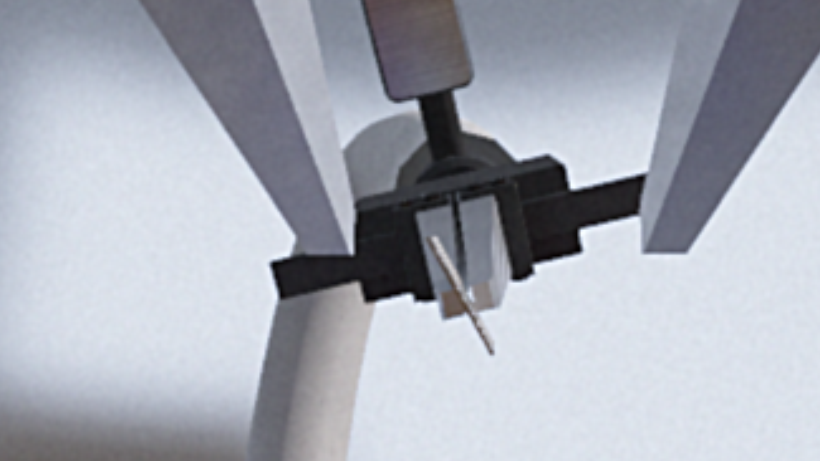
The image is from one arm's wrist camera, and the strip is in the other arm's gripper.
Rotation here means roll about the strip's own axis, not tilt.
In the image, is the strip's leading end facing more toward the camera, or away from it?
Toward

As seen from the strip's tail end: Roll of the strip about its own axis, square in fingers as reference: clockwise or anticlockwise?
Clockwise

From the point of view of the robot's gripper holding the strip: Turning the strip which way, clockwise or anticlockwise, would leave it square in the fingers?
Anticlockwise

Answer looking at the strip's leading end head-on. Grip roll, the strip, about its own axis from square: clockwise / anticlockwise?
Anticlockwise

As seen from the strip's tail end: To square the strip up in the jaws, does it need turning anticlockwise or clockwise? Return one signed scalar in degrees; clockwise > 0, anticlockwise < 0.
-15.9
